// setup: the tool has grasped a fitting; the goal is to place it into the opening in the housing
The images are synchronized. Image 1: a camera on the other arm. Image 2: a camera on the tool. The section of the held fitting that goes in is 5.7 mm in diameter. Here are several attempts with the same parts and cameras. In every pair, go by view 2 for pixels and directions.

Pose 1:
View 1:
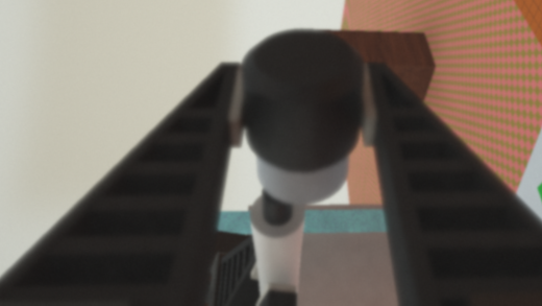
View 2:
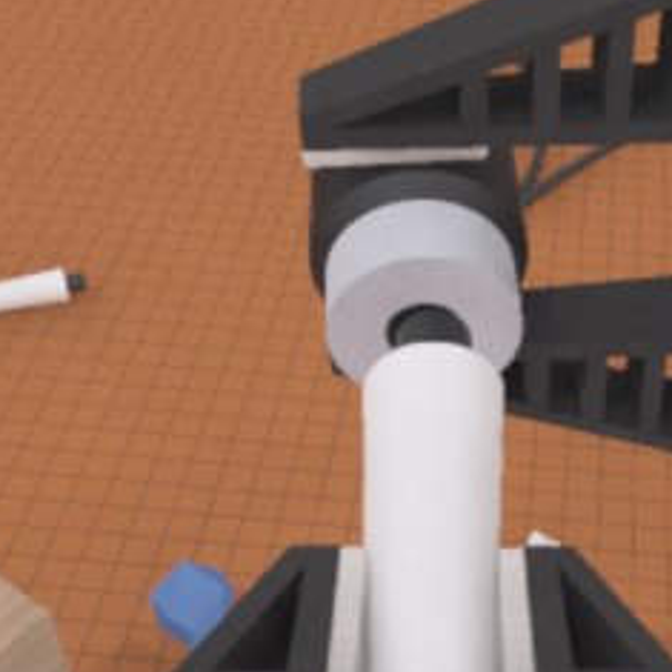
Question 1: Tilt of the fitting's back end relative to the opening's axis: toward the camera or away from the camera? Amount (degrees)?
Toward, 1°
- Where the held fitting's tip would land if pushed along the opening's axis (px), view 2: [430, 290]
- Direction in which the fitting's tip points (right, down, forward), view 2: [-0.04, -0.72, 0.69]

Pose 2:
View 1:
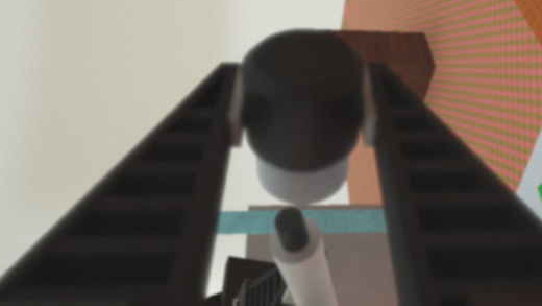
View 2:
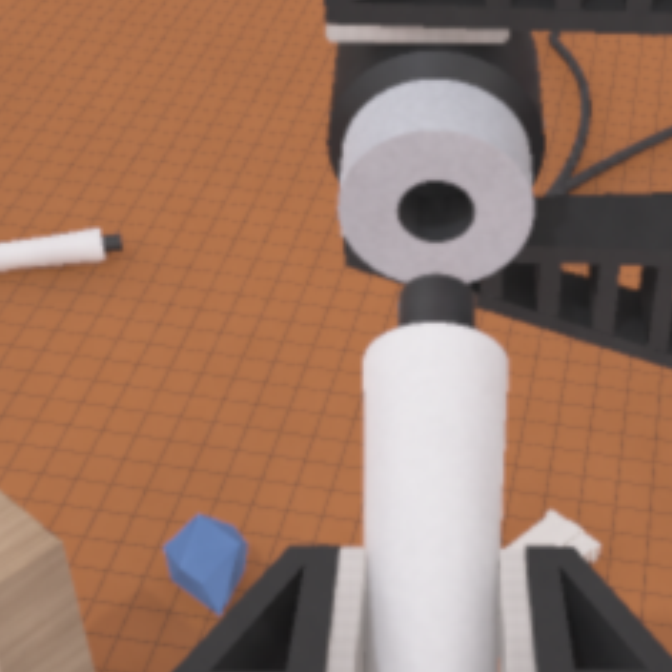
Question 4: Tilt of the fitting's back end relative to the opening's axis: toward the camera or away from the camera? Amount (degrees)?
Away, 12°
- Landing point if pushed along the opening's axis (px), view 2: [437, 185]
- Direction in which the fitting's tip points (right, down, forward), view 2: [-0.02, -0.85, 0.53]

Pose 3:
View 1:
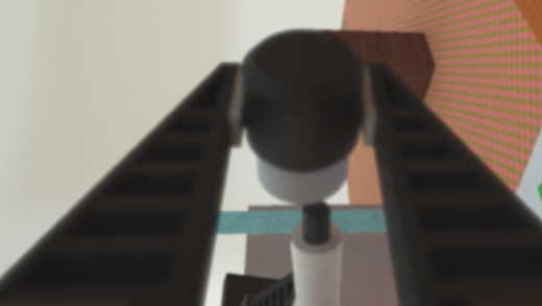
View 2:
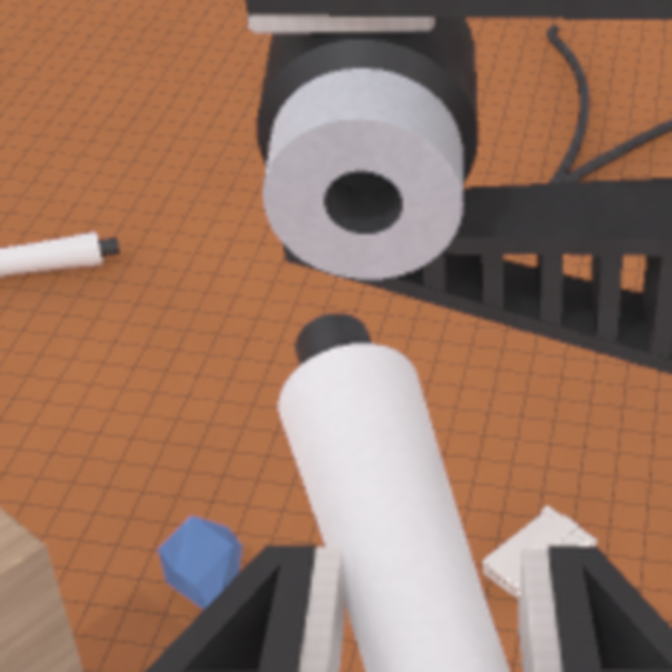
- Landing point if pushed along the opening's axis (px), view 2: [340, 229]
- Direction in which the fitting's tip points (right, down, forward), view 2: [-0.30, -0.71, 0.64]

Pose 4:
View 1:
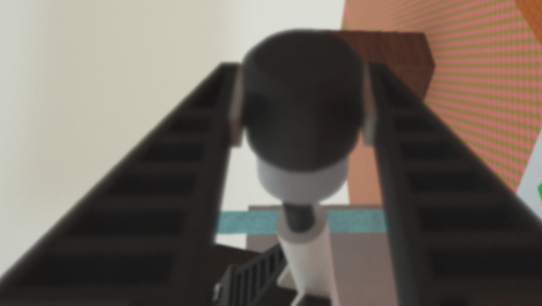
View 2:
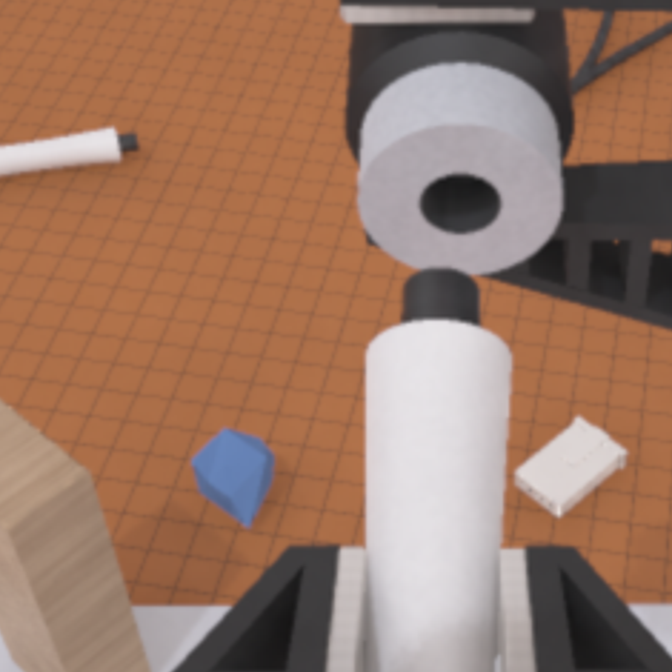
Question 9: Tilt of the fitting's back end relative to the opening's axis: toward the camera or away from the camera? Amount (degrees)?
Away, 9°
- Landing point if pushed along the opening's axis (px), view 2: [441, 193]
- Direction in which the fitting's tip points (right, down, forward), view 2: [0.00, -0.87, 0.49]

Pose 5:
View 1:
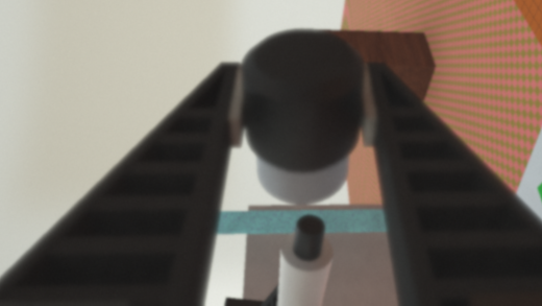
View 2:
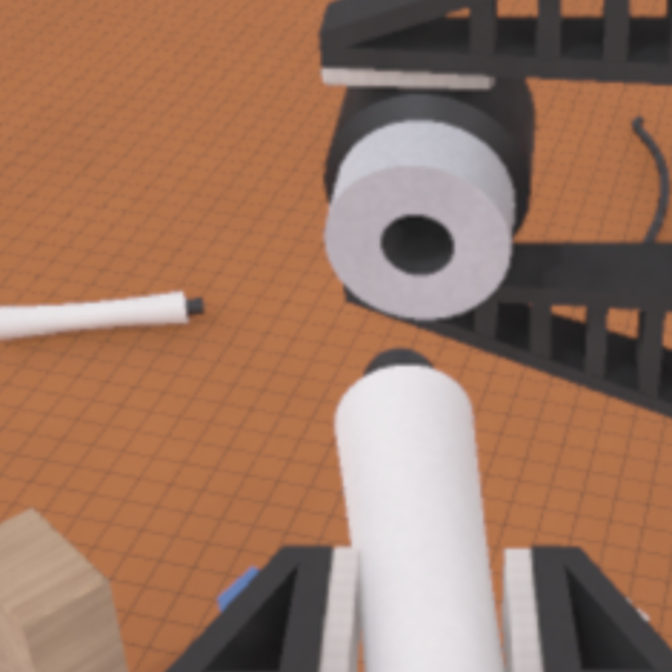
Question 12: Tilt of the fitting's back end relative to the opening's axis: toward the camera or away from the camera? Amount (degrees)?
Toward, 8°
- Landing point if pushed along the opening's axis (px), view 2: [418, 260]
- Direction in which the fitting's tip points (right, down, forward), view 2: [-0.14, -0.59, 0.80]
